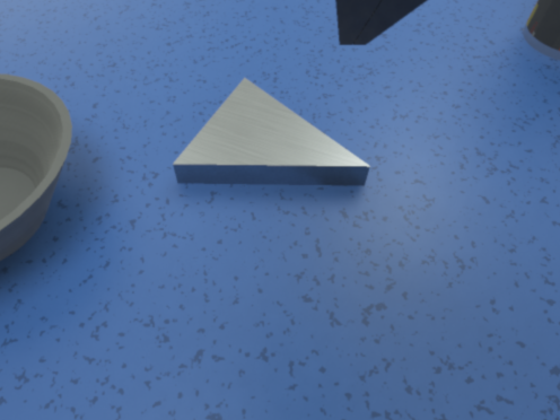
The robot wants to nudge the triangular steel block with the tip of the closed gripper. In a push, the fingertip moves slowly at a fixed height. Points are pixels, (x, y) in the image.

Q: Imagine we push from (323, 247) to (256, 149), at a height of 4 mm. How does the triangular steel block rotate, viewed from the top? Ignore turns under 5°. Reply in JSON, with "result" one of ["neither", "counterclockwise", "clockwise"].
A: {"result": "neither"}
